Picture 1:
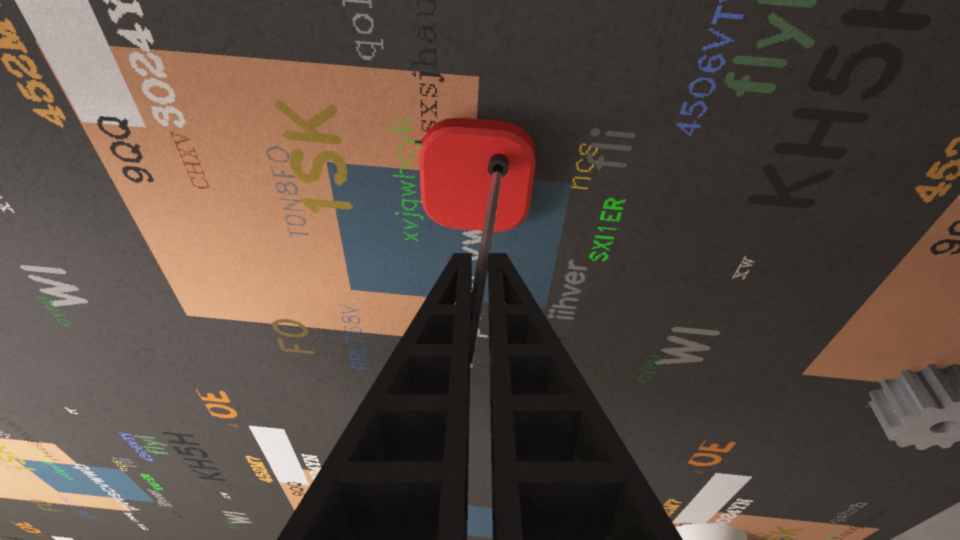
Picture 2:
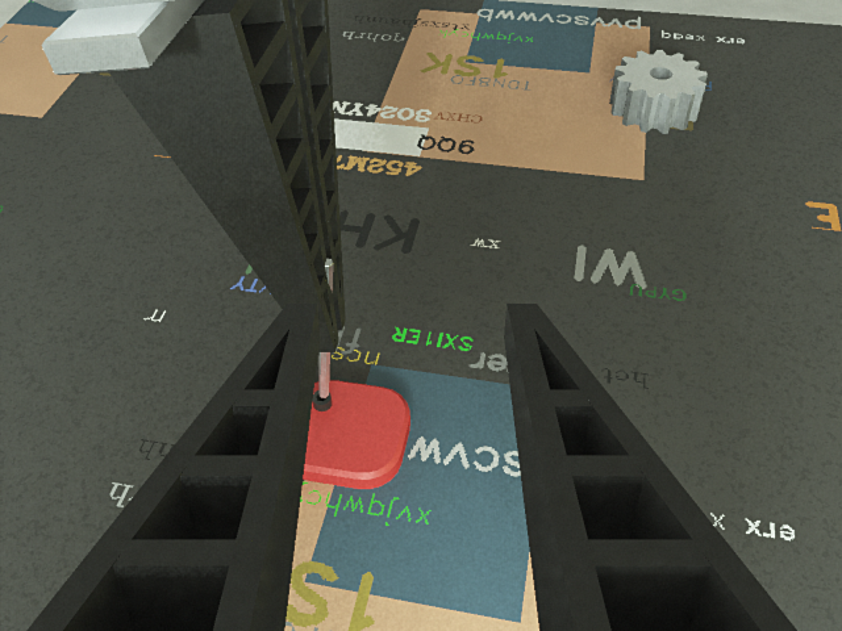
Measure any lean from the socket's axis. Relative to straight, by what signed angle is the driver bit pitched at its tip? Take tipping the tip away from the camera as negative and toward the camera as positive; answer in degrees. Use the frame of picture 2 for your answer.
-6°

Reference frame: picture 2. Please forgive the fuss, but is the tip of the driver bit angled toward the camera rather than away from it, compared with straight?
No

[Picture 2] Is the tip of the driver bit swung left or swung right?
It's swung left.

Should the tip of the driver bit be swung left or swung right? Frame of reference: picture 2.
It should be swung right.

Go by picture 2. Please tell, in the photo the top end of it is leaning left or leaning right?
right

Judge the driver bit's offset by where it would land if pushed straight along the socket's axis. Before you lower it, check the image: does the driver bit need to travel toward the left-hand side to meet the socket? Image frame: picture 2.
Yes

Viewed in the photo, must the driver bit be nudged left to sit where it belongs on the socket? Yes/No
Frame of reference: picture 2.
Yes
